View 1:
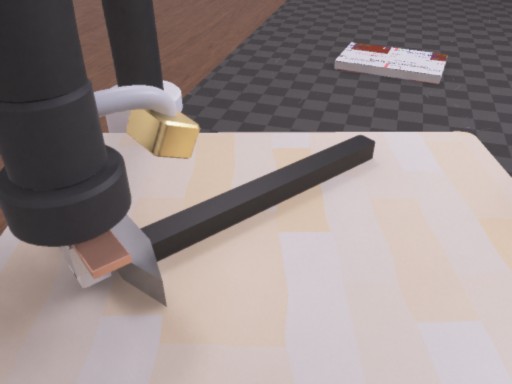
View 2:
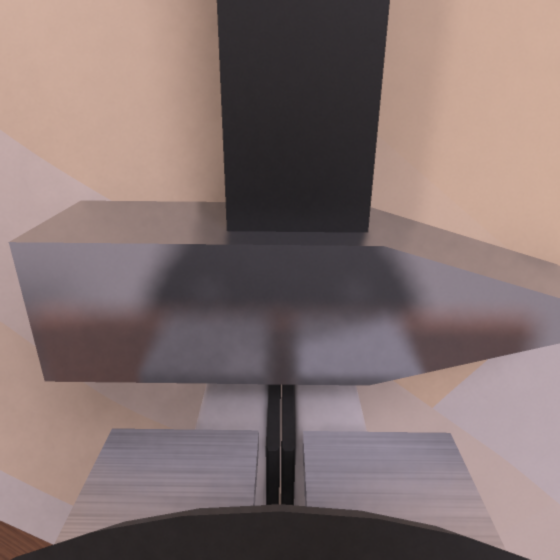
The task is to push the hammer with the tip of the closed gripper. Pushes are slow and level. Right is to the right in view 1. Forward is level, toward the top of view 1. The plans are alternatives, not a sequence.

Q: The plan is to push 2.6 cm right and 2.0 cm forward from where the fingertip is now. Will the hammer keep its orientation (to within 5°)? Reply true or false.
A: true

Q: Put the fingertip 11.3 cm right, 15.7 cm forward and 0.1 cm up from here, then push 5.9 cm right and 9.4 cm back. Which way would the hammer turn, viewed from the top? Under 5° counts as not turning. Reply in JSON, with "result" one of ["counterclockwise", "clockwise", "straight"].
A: {"result": "clockwise"}

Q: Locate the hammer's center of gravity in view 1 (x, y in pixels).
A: (152, 237)

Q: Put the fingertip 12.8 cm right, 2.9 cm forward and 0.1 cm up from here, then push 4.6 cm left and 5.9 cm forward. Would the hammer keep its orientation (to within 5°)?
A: No.

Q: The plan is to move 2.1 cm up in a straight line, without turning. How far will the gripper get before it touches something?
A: All the way

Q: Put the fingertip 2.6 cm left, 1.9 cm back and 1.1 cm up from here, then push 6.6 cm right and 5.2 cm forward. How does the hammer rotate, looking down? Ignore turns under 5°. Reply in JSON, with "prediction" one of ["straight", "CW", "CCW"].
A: {"prediction": "straight"}

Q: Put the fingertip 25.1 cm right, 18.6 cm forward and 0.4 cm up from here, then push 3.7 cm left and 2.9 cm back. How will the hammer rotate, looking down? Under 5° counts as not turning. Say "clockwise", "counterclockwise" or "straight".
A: straight

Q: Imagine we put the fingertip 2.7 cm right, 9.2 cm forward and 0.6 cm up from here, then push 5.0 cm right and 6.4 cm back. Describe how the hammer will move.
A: It slides, and turns clockwise by about 45° (seen from above).

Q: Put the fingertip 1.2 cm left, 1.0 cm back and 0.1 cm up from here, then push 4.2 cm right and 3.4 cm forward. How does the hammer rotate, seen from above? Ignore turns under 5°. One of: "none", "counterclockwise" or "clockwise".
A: none

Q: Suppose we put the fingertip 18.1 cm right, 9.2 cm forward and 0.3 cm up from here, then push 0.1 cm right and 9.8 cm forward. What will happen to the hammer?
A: It slides, and turns counterclockwise by about 15° (seen from above).

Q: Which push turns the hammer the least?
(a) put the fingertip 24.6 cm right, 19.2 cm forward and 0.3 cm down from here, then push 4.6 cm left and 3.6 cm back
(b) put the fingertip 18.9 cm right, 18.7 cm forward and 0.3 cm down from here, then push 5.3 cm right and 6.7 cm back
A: (a)
